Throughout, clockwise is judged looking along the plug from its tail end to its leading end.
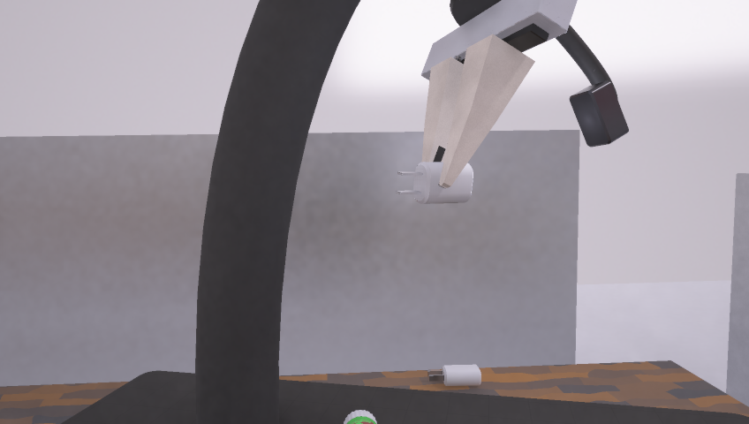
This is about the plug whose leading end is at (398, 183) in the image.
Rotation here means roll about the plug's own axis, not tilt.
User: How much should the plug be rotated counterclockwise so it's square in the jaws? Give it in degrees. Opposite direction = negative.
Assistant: -13

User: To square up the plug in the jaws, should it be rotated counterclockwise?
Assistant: No
